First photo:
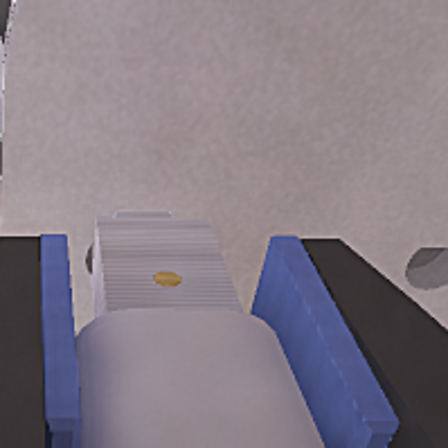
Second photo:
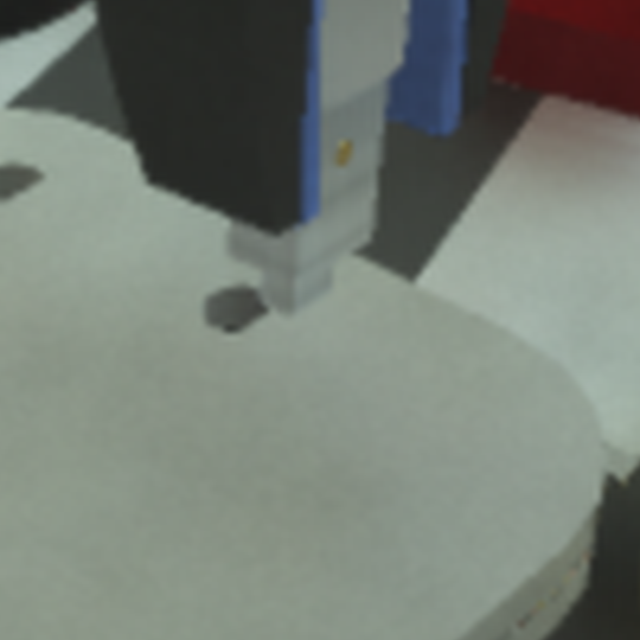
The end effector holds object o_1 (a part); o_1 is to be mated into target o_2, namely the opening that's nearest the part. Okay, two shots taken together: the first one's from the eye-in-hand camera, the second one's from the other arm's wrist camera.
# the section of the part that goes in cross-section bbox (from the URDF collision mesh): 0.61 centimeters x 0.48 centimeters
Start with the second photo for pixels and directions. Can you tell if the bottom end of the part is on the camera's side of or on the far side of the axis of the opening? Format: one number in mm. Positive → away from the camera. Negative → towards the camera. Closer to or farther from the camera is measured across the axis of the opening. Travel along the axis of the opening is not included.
-5.3
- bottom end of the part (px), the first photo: (141, 225)
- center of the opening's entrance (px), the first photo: (117, 258)
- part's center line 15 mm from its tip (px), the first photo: (161, 316)
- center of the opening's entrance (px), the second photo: (240, 309)
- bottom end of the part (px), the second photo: (296, 297)
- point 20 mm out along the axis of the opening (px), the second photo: (238, 109)
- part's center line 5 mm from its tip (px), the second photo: (300, 246)
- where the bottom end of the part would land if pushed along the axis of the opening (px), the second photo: (295, 346)
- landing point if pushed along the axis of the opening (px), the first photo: (132, 200)
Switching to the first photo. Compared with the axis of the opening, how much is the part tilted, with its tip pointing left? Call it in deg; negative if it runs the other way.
-3
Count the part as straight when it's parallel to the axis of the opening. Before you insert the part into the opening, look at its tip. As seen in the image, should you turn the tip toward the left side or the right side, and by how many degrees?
The left side, 3 degrees
